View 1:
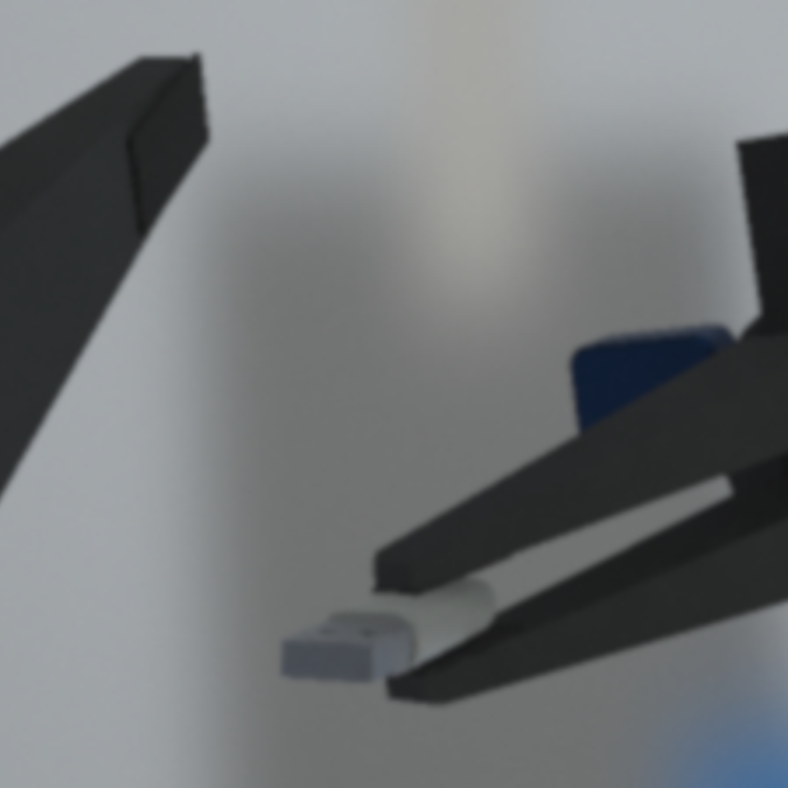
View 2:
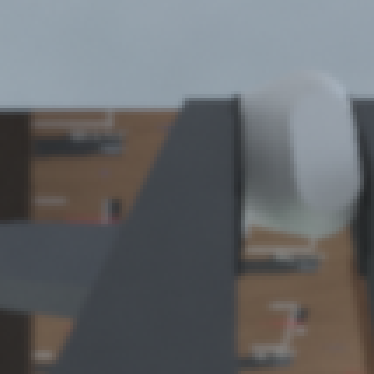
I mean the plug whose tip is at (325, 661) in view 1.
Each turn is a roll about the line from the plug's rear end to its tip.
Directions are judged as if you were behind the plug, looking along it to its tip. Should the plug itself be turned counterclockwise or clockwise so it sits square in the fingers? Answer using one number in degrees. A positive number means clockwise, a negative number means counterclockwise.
6
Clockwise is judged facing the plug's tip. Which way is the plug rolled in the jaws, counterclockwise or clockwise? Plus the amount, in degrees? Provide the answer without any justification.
Clockwise, 6°
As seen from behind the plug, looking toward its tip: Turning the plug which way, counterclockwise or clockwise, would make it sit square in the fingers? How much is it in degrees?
Clockwise, 6°
